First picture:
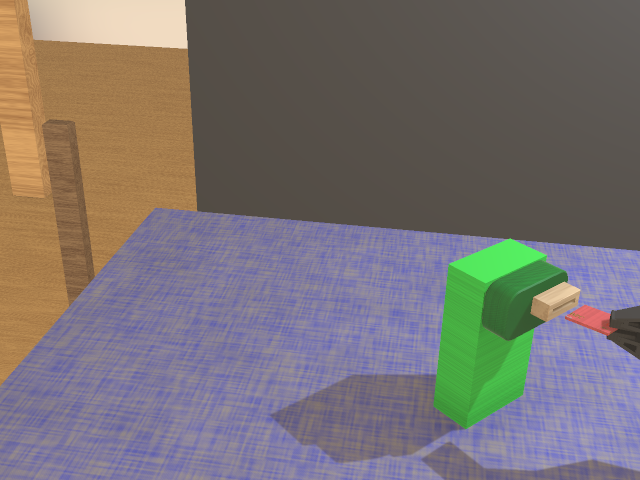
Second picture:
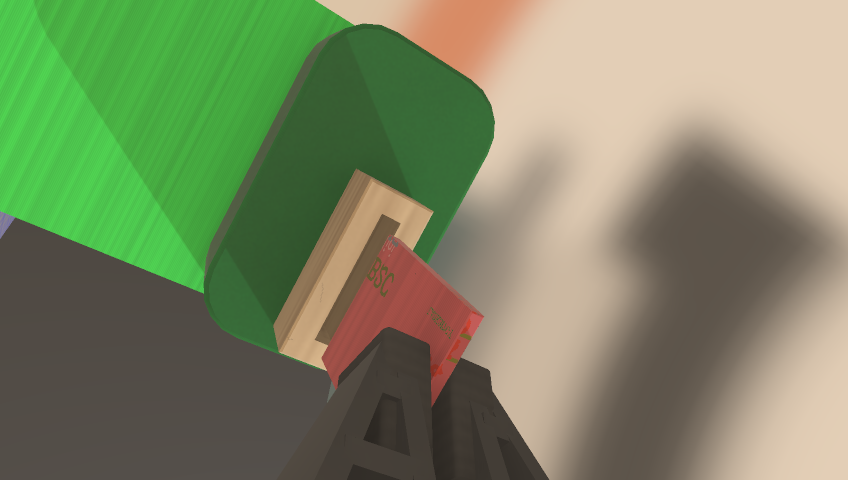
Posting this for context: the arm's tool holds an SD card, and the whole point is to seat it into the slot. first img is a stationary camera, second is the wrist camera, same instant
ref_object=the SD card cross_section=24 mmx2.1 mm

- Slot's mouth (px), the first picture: x=564, y=305
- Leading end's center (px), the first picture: x=574, y=311
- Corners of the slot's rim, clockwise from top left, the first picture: x=553, y=309, x=575, y=297, x=574, y=302, x=552, y=314
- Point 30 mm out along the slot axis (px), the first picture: x=602, y=324
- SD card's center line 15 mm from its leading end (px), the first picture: x=594, y=319
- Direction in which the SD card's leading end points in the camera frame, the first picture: [-0.65, -0.27, 0.71]
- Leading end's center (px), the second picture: x=360, y=298
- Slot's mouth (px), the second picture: x=357, y=281
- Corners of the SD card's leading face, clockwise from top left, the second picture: x=389, y=233, x=399, y=238, x=331, y=361, x=320, y=357
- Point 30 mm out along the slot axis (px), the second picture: x=401, y=346
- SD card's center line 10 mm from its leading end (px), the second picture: x=377, y=323
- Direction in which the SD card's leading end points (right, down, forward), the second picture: [-0.36, -0.30, 0.88]
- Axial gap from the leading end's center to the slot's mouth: 8.2 mm
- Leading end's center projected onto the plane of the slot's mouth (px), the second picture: x=350, y=284
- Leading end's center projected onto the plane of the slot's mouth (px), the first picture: x=564, y=306
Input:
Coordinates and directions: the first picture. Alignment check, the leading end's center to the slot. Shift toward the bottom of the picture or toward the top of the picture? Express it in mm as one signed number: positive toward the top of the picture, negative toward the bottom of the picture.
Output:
0.3
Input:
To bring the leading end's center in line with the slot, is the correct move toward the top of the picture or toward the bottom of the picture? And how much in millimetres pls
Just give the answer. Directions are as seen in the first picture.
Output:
0.3 mm up
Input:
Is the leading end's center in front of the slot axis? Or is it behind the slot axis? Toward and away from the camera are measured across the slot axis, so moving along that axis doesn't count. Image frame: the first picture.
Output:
Behind
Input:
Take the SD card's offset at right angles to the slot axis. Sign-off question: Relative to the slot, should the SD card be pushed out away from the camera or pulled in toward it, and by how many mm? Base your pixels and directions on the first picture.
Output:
In toward the camera, 1.3 mm
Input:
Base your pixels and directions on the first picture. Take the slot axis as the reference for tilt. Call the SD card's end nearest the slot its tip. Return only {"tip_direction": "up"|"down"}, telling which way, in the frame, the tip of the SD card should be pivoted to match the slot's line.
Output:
{"tip_direction": "up"}
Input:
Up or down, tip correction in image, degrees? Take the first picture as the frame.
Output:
Up 5°
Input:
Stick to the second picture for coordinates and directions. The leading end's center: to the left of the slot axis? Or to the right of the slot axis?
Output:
Left
